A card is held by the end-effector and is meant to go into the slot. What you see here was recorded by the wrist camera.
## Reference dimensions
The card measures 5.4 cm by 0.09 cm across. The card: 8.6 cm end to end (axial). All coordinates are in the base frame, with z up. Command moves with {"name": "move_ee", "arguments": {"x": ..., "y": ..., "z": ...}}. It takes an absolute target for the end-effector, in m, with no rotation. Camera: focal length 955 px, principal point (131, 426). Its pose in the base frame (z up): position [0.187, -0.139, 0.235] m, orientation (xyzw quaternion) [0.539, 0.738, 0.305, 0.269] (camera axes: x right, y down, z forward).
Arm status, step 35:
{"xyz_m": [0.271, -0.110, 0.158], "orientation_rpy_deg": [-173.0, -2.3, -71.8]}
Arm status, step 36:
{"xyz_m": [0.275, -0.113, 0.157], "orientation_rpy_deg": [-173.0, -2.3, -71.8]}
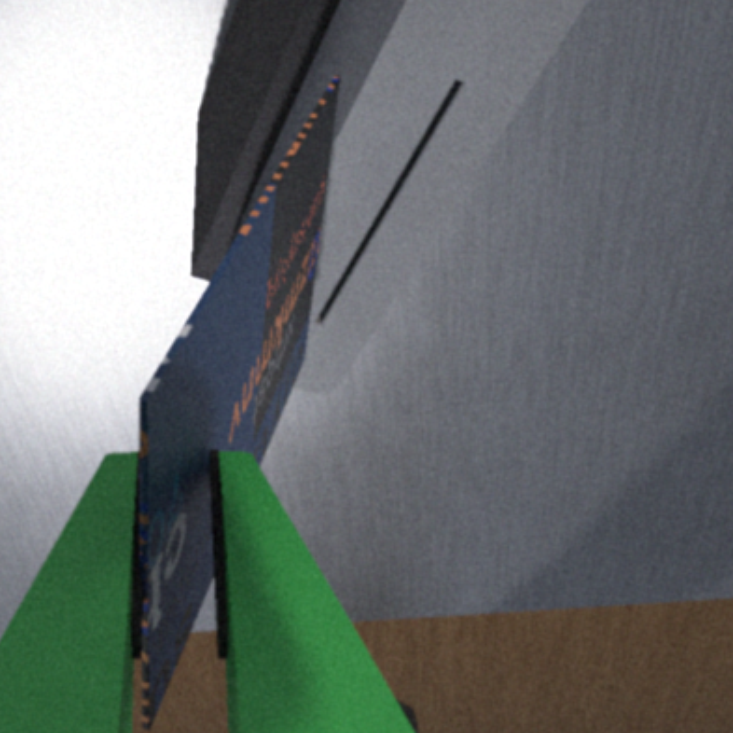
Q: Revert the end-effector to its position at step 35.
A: {"name": "move_ee", "arguments": {"x": 0.271, "y": -0.110, "z": 0.158}}

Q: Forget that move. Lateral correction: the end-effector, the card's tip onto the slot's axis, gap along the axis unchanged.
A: {"name": "move_ee", "arguments": {"x": 0.274, "y": -0.101, "z": 0.157}}
